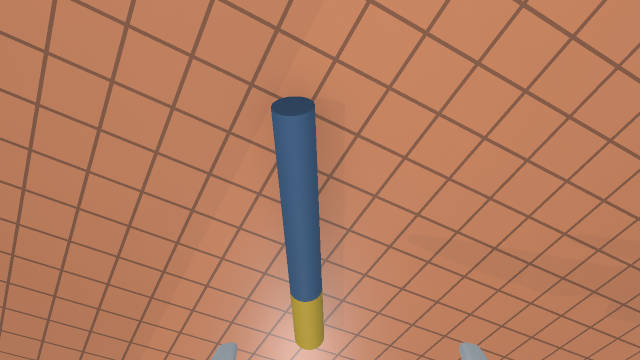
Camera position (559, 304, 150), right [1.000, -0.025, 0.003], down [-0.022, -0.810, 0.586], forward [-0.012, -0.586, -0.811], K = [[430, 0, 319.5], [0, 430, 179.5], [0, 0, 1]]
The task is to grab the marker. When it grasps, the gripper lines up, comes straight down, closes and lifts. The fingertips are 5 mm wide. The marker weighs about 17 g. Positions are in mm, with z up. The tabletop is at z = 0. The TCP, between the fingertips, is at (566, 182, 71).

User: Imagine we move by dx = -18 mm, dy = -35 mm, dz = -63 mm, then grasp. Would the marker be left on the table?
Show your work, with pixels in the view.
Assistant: Open fingertips: (230, 271) and (375, 272)
Their height above the table: 8 mm
Way in: clear.
The fingers overlap it by 8 mm from their tips.
Width at the pads: 15 mm
Once gripped, the pads press on it head-on.
Weight: about 17 g
Center of mass: (302, 245), 18 mm horizontally from the middle of where it's gripped
The pads can hold that.
Answer: No

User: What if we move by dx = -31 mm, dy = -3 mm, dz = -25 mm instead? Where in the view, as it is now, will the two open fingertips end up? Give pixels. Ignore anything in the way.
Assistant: (163, 290) and (354, 290)

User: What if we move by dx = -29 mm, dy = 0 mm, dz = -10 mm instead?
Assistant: (155, 320) and (364, 320)

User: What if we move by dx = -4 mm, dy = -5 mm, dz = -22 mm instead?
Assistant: (236, 301) and (429, 301)

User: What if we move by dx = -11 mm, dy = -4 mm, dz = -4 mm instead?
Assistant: (205, 342) and (420, 342)
